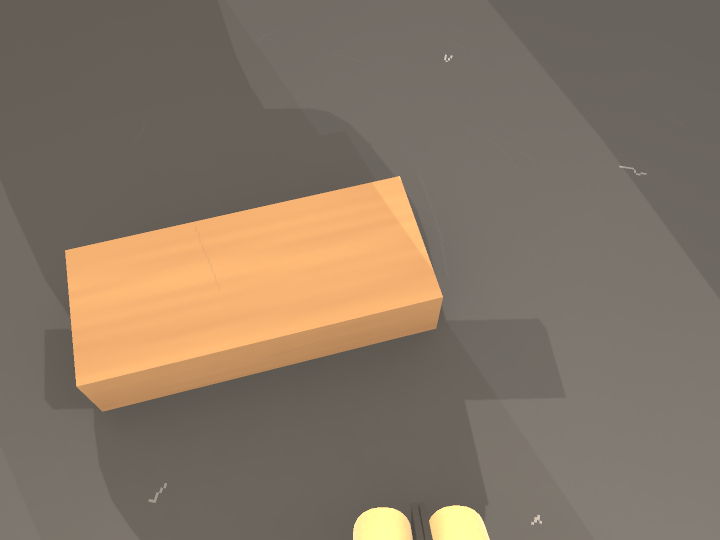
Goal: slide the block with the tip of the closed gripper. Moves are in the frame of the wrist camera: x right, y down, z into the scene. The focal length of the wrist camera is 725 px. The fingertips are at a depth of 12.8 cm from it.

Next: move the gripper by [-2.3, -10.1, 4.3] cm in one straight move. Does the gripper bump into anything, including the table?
Yes.

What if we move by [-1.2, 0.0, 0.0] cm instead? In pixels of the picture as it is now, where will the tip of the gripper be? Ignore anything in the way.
[348, 526]
